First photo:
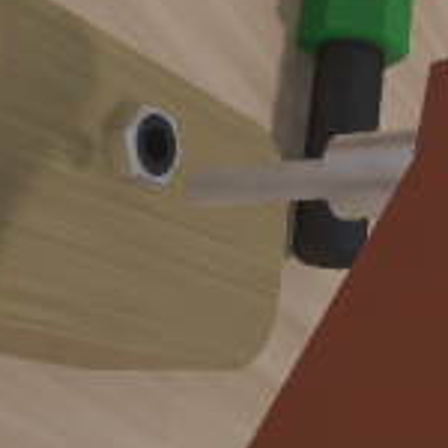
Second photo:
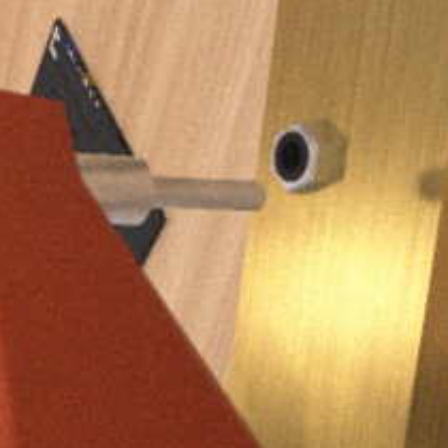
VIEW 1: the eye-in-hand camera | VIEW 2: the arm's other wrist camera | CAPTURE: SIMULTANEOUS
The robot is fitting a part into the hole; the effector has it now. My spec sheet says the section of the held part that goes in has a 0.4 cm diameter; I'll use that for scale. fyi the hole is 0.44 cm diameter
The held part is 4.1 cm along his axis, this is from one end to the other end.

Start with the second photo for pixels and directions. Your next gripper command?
Shift the part 5.6 mm up in the image and 6.5 mm away from the camera. Then slide it straight in.
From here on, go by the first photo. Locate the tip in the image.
(193, 188)
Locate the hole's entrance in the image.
(156, 144)
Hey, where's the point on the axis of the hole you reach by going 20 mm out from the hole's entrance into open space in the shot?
(306, 130)
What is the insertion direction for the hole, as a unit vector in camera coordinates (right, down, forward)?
[-0.92, 0.09, 0.38]
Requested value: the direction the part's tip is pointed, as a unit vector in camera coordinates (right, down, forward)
[-0.92, 0.09, 0.38]
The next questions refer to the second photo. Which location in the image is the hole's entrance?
(291, 156)
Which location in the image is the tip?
(259, 196)
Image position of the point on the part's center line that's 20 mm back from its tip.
(121, 190)
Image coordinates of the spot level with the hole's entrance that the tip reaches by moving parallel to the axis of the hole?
(321, 199)
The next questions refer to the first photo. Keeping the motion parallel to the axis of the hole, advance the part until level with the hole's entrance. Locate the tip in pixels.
(120, 193)
